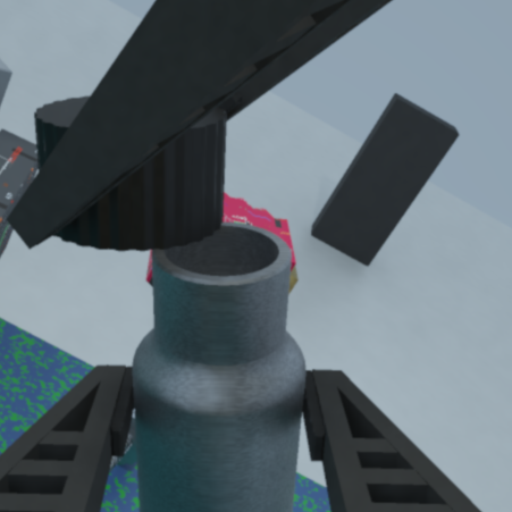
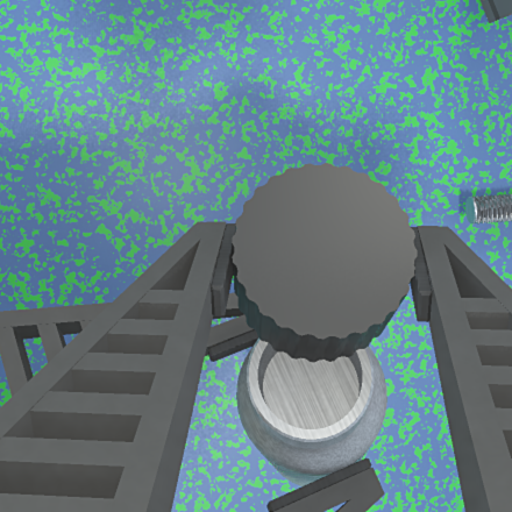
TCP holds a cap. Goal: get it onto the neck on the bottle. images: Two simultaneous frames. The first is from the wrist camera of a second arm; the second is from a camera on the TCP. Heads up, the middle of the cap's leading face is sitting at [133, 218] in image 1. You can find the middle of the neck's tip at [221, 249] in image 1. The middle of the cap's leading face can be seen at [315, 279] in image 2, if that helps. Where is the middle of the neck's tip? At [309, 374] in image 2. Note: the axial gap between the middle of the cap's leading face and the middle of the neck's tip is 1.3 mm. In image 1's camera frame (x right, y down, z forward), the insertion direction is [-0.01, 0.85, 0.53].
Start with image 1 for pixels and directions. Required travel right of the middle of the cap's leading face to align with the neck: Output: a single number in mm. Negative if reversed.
12.8
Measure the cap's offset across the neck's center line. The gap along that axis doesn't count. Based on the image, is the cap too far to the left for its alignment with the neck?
Yes
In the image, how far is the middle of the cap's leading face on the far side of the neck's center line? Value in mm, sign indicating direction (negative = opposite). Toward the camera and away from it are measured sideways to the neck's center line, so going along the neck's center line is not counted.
7.9
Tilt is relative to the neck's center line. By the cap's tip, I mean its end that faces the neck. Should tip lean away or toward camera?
away
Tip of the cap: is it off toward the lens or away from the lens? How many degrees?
Toward the lens, 5°
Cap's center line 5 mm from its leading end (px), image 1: [133, 186]
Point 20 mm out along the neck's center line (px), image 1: [224, 109]
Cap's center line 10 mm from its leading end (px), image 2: [321, 259]
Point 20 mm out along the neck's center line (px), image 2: [307, 349]
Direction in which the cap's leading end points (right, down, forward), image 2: [-0.01, 0.43, 0.90]
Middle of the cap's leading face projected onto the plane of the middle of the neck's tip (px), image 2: [316, 281]
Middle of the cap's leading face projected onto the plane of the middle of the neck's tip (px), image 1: [134, 226]
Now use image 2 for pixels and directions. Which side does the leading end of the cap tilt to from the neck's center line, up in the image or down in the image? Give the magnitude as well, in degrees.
Down, 1°
